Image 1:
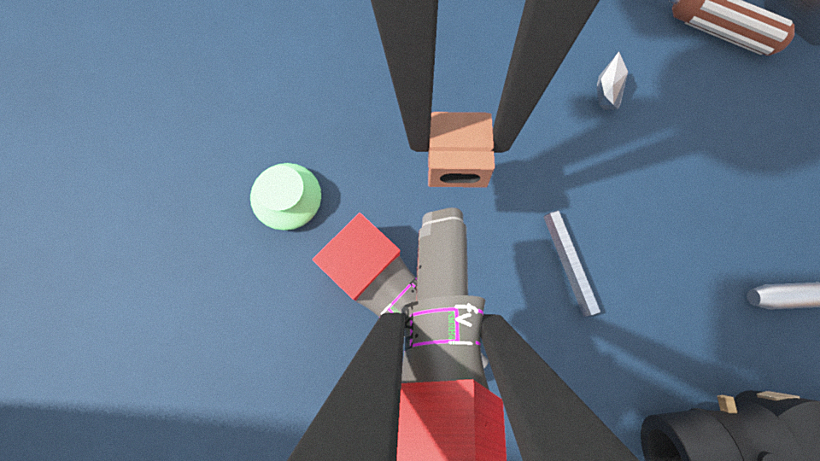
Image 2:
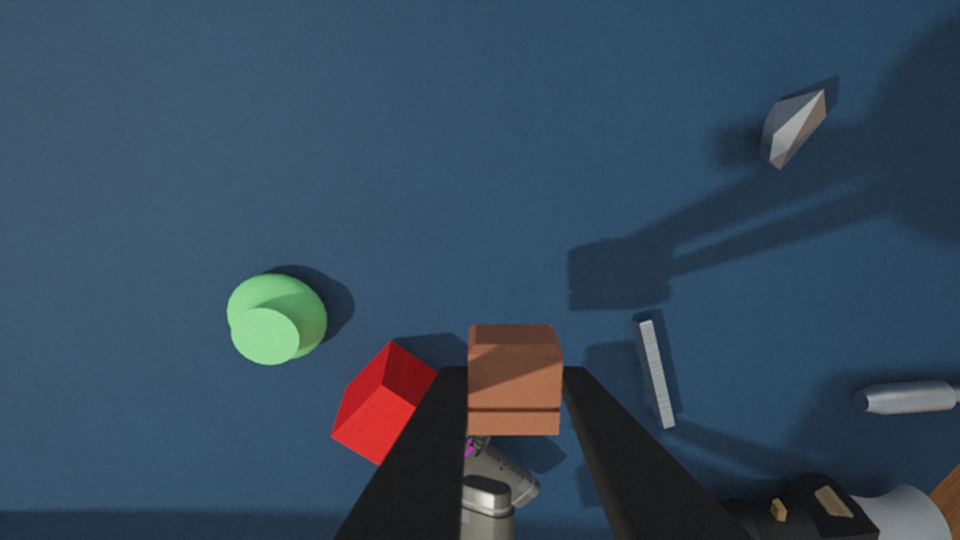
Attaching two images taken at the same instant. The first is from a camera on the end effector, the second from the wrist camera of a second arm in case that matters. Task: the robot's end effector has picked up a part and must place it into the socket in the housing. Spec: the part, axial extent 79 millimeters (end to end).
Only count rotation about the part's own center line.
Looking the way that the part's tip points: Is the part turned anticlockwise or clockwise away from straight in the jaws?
Anticlockwise
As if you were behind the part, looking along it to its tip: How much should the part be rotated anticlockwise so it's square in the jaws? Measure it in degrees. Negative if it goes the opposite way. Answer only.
-26
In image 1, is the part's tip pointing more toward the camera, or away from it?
Away
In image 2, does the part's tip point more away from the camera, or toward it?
Toward
